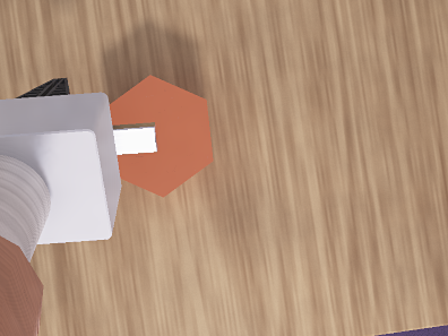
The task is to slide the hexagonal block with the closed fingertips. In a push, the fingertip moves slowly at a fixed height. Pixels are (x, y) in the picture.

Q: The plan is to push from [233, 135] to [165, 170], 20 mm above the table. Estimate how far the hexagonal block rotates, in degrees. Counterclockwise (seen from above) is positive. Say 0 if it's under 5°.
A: -43
